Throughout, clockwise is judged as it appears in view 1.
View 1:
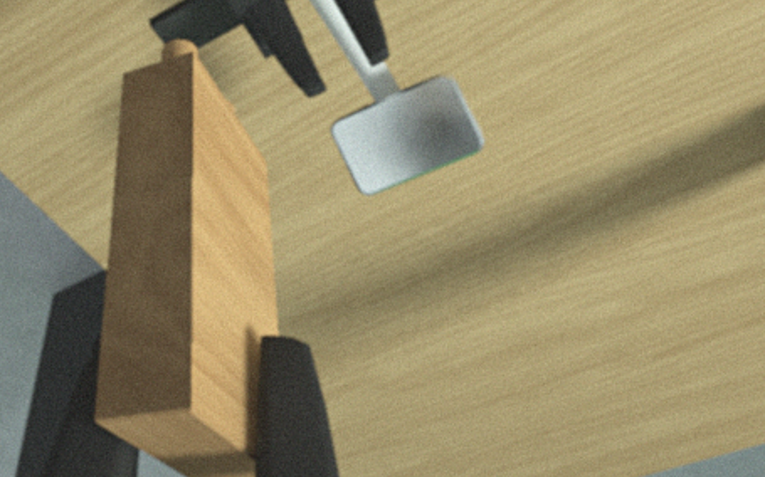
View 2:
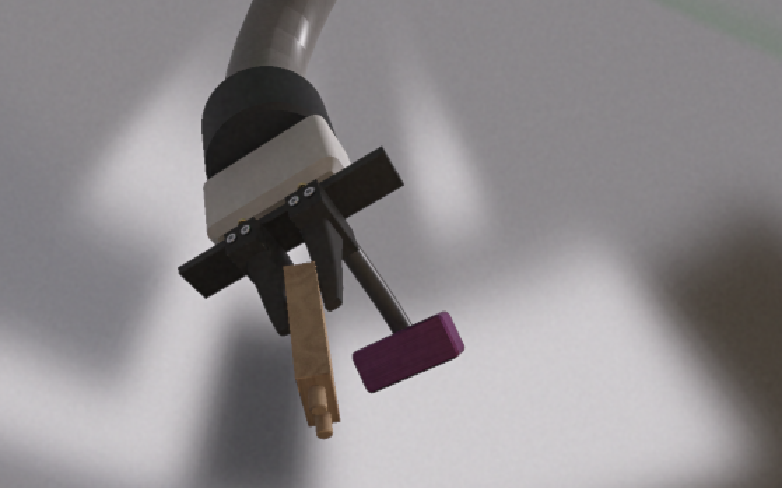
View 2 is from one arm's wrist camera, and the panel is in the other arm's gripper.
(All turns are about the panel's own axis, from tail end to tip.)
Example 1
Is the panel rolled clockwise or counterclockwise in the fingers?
counterclockwise

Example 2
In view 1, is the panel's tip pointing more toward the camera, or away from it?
away

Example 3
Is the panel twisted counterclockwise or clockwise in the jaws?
counterclockwise

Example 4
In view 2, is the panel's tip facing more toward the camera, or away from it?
toward
